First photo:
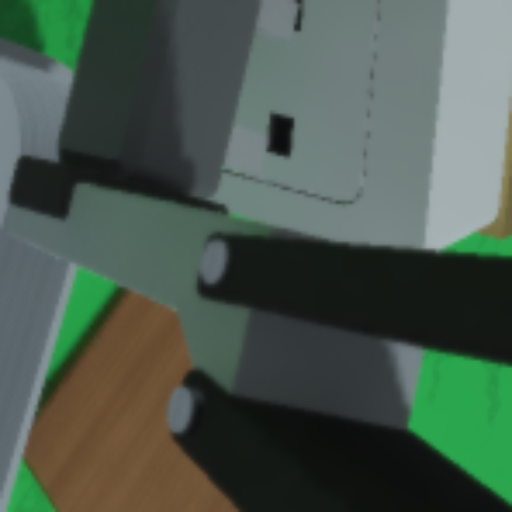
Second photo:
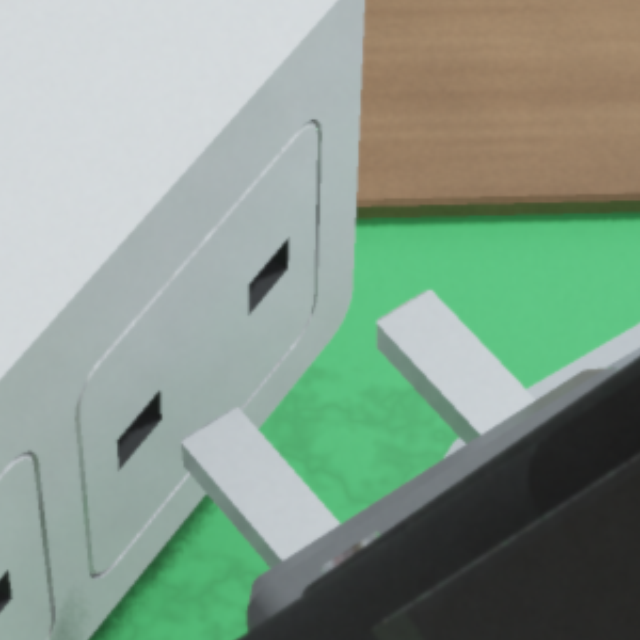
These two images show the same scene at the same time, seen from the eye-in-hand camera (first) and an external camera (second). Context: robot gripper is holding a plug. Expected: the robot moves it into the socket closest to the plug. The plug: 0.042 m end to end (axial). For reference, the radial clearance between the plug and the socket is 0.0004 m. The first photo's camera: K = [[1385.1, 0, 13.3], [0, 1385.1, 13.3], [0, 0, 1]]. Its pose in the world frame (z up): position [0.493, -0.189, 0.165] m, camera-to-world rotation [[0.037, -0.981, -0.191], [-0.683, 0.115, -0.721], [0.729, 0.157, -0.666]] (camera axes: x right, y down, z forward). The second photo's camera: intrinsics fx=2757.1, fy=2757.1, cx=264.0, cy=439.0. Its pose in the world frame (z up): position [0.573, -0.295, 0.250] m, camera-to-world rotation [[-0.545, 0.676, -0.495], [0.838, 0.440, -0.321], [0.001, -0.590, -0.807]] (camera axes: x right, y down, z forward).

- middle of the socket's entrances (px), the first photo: x=285, y=72
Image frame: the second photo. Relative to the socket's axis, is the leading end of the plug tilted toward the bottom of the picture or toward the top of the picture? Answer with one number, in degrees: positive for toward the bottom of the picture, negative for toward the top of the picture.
-18
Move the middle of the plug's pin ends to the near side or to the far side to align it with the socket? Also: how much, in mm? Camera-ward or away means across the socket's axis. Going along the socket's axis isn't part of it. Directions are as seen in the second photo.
3.5 mm to the far side
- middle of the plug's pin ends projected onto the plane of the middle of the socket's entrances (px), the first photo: x=307, y=77
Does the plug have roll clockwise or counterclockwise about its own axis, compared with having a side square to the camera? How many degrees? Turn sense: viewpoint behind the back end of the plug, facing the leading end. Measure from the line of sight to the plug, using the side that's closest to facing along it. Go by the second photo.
22° clockwise
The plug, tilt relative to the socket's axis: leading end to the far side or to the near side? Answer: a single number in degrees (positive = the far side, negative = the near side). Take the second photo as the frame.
11
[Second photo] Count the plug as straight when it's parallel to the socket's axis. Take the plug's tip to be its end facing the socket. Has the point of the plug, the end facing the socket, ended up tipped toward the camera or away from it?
Away from it
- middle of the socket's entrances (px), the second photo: x=205, y=351
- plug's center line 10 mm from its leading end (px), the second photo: x=370, y=445
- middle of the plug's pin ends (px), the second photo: x=305, y=373
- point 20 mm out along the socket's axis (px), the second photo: x=385, y=444
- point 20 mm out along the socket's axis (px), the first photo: x=216, y=90
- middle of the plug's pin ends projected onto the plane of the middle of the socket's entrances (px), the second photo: x=205, y=322
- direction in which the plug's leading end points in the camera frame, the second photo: [-0.58, -0.67, 0.46]
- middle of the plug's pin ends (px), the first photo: x=270, y=88
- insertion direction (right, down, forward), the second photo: [-0.84, -0.44, 0.32]
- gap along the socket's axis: 11.0 mm
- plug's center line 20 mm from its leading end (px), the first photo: x=203, y=59
